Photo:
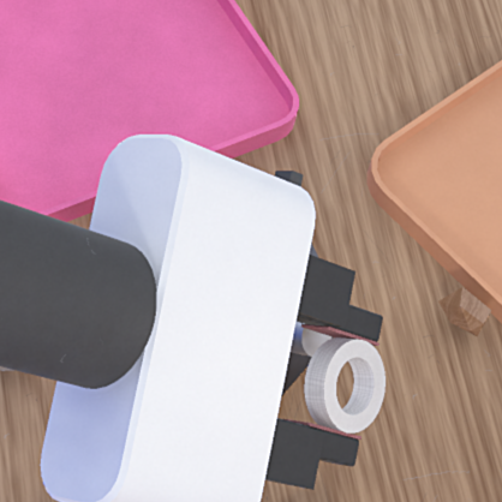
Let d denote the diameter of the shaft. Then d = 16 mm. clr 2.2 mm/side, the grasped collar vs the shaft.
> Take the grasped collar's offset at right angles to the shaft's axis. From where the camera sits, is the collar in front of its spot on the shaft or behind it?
in front
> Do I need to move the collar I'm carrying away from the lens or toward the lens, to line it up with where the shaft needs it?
I need to move it away from the lens.
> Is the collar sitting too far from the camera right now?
No
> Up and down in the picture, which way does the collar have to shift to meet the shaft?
Up
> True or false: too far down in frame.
True
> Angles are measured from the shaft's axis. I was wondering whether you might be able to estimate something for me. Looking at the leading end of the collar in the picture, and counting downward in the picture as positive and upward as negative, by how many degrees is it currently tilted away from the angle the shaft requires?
+4°
